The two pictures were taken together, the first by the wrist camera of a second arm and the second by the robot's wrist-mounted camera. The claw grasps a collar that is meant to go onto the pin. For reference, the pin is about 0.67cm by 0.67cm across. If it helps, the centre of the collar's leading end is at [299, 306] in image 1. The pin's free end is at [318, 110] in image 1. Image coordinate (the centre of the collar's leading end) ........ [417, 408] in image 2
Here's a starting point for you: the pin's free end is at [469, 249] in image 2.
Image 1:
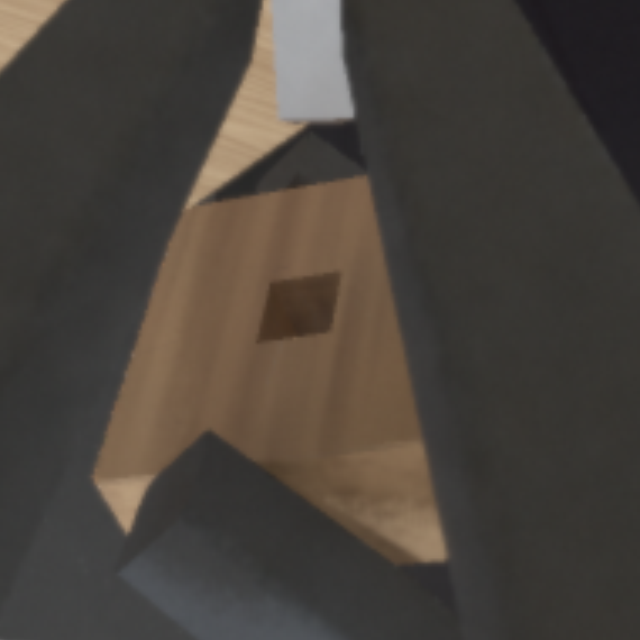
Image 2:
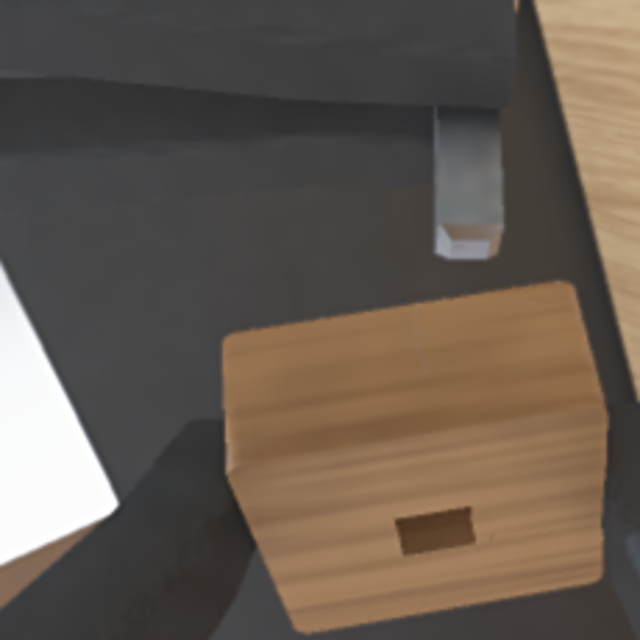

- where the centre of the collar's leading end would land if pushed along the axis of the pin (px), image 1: [291, 146]
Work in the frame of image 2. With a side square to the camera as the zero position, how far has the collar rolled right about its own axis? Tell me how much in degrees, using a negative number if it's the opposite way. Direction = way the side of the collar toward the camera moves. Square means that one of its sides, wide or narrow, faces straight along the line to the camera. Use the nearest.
-1.0
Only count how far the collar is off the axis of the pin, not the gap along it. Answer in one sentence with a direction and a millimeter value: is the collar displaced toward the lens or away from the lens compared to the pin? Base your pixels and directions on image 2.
It is displaced 1.7 mm away from the lens.
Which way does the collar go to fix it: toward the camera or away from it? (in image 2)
Toward the camera, 1.7 mm.
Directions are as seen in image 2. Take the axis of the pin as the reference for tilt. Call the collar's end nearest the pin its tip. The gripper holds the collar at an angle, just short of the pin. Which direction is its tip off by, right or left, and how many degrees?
Left, 7.1 degrees
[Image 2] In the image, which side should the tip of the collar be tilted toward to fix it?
Right
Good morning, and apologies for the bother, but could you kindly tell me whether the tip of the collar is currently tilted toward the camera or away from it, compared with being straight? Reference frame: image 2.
Away
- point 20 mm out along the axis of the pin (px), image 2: [474, 428]
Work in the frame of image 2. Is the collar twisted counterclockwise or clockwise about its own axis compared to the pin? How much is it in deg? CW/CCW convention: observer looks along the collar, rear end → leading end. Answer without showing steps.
counterclockwise, 7.4°
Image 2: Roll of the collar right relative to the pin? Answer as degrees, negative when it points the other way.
-7.4
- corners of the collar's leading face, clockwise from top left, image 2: [218, 333], [573, 276], [574, 467], [289, 516]
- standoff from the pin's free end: 17.2 mm
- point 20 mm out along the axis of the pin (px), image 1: [327, 290]
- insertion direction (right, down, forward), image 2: [-0.04, -0.94, 0.33]
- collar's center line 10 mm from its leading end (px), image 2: [429, 490]
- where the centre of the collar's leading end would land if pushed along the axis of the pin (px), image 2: [415, 257]
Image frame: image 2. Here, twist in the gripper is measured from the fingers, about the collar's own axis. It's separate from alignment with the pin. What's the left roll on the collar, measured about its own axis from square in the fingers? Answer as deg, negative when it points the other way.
+1.1
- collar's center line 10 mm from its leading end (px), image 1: [335, 380]
